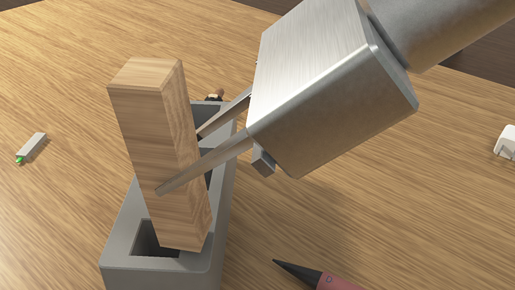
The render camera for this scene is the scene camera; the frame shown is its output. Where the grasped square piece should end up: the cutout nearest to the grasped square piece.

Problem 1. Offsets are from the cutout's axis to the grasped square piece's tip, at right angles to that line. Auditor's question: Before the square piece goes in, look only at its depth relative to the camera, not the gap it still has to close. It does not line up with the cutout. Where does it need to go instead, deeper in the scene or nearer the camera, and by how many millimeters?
Deeper in the scene, 5.3 mm
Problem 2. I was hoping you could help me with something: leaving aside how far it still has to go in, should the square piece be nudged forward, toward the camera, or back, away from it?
back
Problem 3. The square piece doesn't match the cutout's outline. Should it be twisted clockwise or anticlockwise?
anticlockwise
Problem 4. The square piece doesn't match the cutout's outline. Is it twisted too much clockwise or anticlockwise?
clockwise
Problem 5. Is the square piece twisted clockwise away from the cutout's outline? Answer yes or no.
Yes
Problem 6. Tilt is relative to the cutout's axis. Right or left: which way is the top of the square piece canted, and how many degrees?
Left, 5 degrees
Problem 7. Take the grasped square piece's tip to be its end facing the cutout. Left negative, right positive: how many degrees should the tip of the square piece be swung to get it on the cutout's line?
-5°
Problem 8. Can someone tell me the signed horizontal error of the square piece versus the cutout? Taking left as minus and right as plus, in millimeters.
+18.0 mm
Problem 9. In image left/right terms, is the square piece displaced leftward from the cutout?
No
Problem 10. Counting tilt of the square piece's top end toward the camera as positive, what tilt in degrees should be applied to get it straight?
-3°
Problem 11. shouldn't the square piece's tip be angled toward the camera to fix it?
yes
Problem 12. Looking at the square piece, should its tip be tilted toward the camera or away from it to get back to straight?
toward
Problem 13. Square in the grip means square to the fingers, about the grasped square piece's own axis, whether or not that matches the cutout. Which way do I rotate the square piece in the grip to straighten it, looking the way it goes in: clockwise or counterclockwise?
counterclockwise
